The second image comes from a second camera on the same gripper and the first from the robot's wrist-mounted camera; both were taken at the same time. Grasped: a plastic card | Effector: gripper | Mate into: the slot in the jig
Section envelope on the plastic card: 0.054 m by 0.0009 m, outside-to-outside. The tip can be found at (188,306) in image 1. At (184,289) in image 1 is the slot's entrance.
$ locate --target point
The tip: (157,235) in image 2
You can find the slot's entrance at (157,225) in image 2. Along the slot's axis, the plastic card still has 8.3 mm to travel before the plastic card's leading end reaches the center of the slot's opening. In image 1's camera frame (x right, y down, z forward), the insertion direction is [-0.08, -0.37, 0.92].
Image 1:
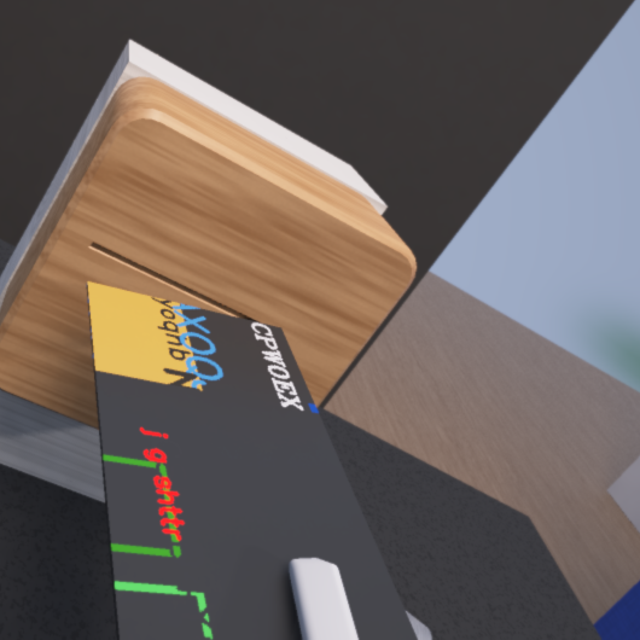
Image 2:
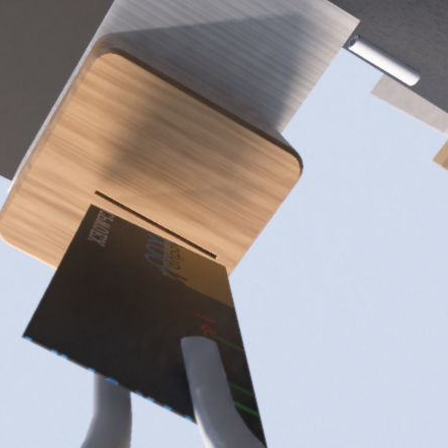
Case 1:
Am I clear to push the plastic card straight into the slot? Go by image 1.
Not yet. Swing the plastic card's rear end 5° left and 10° closer to the camera, pivoting on its tip. Twist it 7° clockwise, as seen from its rear end. Shift the plastic card 1 mm left. Then guide it straight in.
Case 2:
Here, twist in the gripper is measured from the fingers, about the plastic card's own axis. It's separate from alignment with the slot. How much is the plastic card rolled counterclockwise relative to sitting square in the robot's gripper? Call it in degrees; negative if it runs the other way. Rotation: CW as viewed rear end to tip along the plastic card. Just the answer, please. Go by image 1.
-25
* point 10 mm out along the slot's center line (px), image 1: (187,308)
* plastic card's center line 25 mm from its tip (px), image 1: (208,377)
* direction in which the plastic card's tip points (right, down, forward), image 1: [-0.18, -0.51, 0.84]
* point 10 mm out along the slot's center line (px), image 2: (158,238)
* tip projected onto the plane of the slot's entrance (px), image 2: (155,224)
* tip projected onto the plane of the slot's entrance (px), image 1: (186,290)
